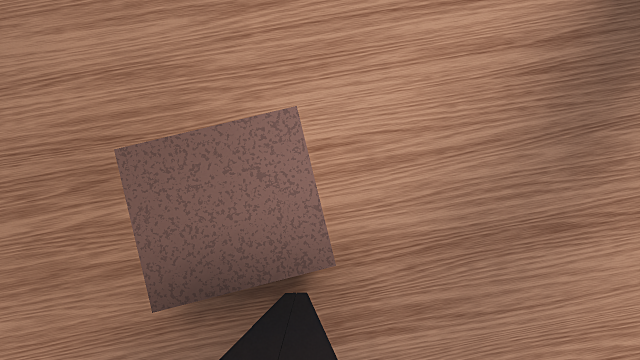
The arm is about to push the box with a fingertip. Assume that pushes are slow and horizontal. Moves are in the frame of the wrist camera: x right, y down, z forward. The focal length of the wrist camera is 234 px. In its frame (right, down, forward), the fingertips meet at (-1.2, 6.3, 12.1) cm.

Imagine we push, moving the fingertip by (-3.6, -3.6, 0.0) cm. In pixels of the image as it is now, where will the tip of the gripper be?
(226, 232)

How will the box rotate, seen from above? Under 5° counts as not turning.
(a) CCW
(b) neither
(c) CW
c
